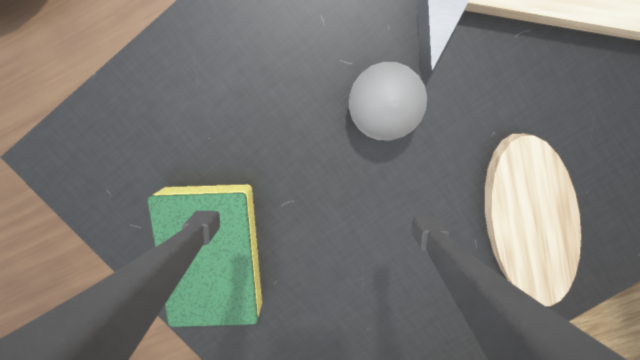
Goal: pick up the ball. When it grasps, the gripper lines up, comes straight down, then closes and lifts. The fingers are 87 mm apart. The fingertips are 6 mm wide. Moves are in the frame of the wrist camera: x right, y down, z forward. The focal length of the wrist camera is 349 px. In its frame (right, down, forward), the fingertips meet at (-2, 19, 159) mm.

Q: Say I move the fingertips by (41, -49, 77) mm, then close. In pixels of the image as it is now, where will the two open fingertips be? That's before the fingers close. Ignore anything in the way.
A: (314, 134) and (442, 139)

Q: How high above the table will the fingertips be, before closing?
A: 28 mm

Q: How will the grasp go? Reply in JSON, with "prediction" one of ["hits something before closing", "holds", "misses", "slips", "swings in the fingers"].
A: {"prediction": "slips"}

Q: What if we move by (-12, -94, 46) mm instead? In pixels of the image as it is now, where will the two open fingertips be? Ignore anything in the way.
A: (222, 50) and (370, 55)

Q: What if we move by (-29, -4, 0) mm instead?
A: (155, 210) and (346, 216)

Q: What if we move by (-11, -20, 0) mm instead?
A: (196, 176) and (388, 182)

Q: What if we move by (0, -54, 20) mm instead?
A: (231, 109) and (401, 114)

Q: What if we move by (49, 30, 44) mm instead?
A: (326, 263) and (476, 268)

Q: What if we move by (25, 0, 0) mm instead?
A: (276, 220) and (467, 225)

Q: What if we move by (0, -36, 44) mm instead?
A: (241, 148) and (391, 153)

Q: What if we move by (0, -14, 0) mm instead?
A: (220, 189) and (411, 195)
